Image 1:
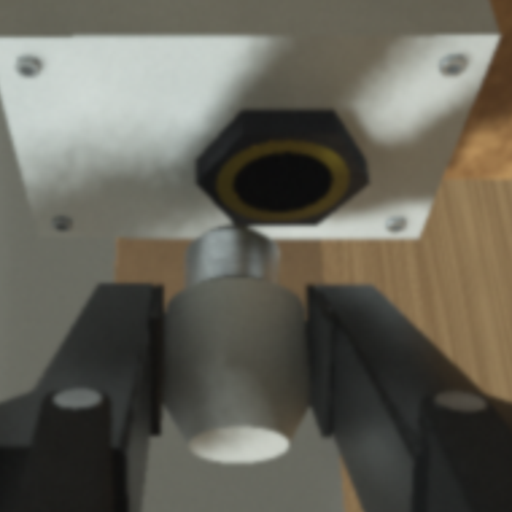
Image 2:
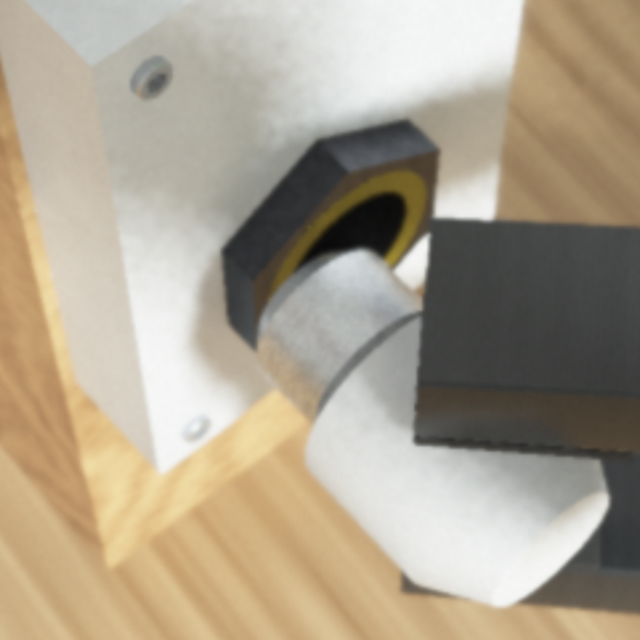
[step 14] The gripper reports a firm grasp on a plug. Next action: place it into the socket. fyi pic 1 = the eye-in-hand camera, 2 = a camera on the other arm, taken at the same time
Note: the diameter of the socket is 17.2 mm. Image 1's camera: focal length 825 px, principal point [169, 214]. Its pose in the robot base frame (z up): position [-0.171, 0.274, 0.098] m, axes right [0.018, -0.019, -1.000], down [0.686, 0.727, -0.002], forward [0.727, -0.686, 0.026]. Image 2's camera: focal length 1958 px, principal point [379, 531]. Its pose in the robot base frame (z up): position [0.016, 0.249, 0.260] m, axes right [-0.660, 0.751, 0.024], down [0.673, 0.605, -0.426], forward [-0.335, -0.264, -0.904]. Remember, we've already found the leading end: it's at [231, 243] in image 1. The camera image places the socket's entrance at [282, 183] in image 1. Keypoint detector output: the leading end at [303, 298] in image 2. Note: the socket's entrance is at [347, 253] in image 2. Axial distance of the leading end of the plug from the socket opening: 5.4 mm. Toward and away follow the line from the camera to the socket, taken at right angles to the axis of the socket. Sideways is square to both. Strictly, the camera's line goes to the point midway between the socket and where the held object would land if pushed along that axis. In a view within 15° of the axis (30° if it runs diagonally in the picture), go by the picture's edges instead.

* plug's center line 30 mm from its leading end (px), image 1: [237, 403]
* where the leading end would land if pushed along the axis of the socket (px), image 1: [231, 219]
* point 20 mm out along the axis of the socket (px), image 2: [472, 377]
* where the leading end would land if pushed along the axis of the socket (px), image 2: [269, 264]
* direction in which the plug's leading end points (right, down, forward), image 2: [-0.66, -0.69, 0.31]
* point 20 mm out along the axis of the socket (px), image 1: [290, 284]

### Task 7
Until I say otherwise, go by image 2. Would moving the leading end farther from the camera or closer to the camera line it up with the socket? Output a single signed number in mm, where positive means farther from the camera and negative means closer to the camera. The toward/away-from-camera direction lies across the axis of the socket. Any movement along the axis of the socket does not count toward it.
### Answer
11.8

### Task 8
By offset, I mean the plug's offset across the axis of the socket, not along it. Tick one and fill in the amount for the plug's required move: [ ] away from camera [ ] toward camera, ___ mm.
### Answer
Away from camera, 11.8 mm
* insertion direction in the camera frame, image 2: [-0.66, -0.69, 0.31]
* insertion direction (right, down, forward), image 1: [0.02, -0.81, 0.58]

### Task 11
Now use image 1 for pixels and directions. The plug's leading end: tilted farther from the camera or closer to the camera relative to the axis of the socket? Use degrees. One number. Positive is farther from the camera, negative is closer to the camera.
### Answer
0
